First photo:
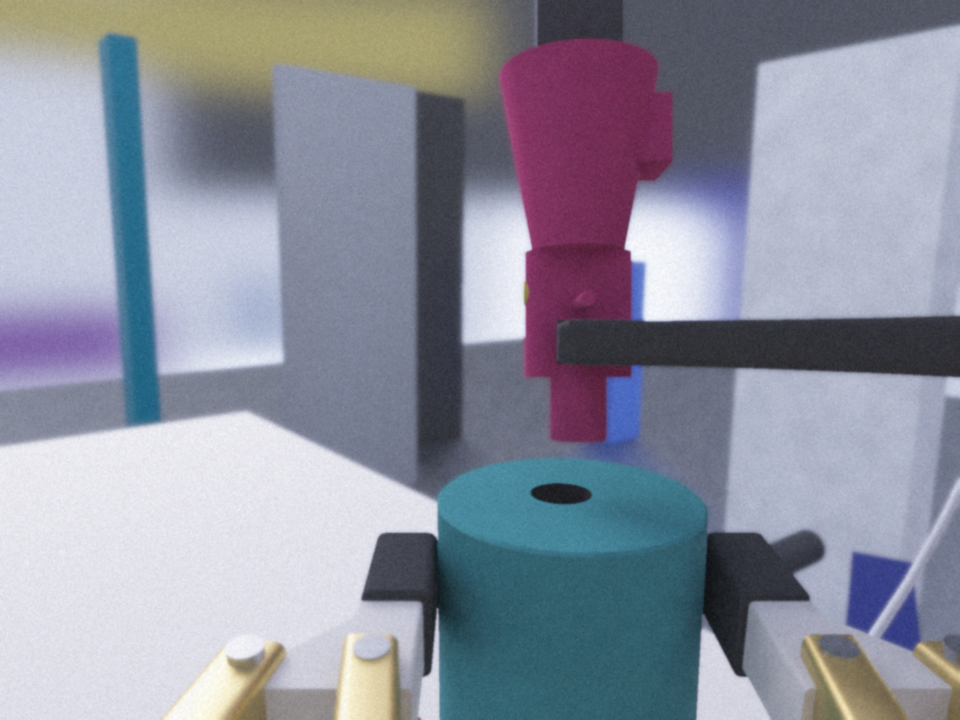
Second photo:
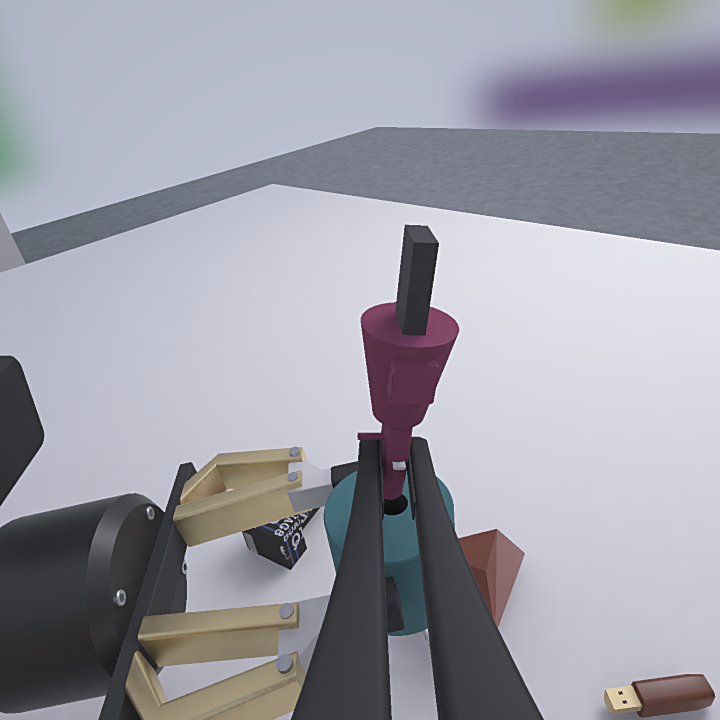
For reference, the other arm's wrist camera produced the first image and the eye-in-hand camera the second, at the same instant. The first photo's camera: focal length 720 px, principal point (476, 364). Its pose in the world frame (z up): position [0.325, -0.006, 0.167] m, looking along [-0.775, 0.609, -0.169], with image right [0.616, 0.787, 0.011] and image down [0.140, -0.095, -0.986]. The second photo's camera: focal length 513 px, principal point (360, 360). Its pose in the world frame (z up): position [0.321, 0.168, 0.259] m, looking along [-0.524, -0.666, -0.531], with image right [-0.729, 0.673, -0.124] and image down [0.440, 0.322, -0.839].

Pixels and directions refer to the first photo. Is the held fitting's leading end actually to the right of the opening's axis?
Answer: yes

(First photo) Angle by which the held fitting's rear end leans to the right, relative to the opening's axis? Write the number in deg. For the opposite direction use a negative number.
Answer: -1

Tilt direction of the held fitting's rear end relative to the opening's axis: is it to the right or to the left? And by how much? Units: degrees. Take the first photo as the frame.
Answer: left, 1 deg

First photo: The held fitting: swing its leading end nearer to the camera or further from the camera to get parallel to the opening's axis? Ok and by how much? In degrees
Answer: further, 11 deg

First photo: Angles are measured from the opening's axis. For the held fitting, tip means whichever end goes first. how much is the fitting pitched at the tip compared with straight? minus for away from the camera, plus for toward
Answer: +11°

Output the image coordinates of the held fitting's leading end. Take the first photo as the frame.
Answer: (578, 440)

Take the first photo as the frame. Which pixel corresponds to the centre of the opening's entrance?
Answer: (561, 493)

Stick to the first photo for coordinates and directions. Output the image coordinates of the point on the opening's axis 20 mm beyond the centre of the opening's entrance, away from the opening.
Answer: (563, 375)

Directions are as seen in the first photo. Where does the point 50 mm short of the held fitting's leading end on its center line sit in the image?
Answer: (577, 136)

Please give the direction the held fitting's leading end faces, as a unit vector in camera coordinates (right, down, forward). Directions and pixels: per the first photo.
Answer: [0.00, 1.00, -0.02]

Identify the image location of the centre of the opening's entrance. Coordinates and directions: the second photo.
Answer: (392, 503)

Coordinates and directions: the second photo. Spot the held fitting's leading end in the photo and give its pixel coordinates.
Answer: (388, 489)

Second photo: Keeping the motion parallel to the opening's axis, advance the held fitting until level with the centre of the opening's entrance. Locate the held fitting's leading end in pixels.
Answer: (391, 509)

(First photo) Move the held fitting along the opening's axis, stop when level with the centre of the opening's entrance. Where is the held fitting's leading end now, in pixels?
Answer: (576, 495)

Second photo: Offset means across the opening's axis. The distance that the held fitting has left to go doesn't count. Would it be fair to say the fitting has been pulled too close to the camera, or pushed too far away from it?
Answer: pulled

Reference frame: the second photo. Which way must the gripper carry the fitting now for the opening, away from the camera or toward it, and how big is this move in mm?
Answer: Away from the camera, 3 mm.
